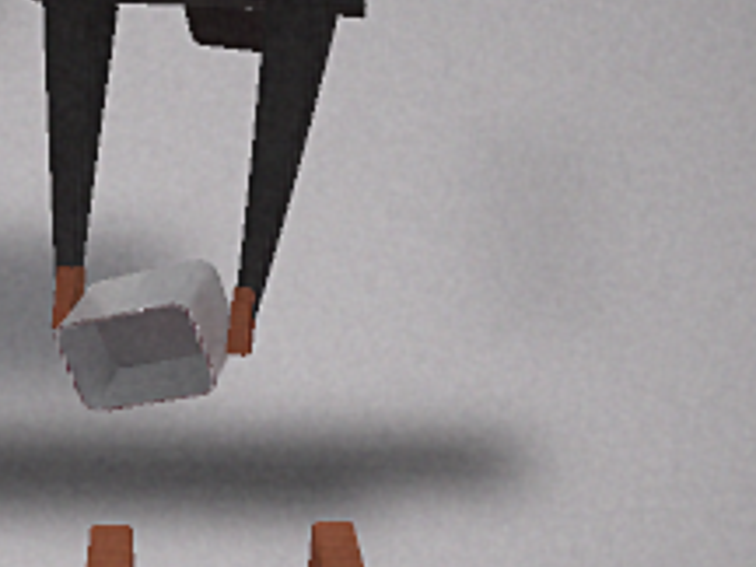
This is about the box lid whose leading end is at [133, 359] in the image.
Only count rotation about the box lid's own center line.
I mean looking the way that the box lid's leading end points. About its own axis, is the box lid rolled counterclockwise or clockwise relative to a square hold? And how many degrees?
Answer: 20° clockwise
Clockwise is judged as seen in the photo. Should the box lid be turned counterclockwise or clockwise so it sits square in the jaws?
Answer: Clockwise
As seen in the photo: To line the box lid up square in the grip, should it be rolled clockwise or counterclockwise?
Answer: Clockwise
